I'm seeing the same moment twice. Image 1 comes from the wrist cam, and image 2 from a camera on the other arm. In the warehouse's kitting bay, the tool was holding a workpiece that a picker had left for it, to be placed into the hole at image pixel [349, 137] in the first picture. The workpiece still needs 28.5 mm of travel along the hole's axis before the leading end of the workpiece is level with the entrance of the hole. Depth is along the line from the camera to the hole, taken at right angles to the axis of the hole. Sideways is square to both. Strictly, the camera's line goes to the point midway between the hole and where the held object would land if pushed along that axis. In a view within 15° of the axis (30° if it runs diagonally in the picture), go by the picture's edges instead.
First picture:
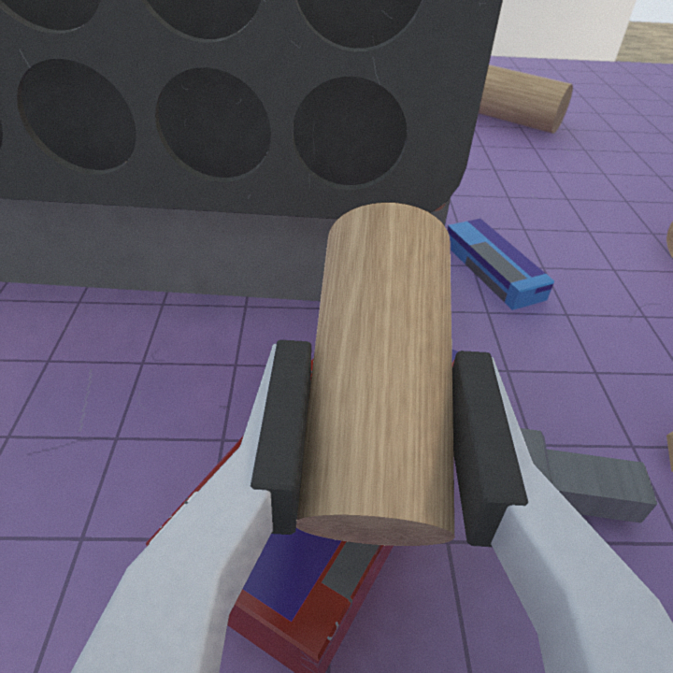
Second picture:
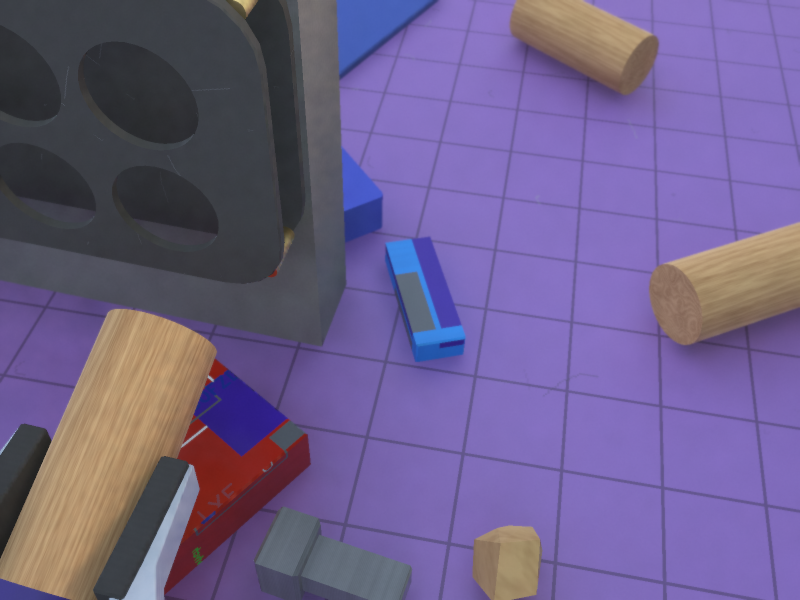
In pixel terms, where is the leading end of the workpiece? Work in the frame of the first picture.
(388, 245)
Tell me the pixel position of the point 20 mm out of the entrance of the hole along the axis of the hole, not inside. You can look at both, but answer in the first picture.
(347, 175)
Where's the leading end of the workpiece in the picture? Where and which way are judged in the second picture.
(162, 334)
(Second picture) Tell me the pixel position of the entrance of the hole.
(165, 210)
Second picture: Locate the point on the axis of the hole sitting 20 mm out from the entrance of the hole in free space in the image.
(129, 267)
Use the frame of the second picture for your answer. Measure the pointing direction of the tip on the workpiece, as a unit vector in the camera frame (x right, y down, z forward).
[0.26, -0.89, 0.38]
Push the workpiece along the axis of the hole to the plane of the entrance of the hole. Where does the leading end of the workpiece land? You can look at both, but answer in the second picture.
(209, 250)
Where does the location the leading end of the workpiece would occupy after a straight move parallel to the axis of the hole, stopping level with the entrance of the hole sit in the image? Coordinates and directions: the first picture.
(385, 183)
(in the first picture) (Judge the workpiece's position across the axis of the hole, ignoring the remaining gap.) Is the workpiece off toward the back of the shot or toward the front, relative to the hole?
Toward the back
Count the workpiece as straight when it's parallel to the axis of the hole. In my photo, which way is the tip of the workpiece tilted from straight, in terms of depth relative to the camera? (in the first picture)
Toward the camera
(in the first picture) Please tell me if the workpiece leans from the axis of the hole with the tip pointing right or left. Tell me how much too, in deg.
3° right
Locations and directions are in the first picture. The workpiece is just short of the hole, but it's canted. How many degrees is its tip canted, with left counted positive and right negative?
-3°
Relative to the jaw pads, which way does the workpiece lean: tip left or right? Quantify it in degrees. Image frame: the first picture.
2° right
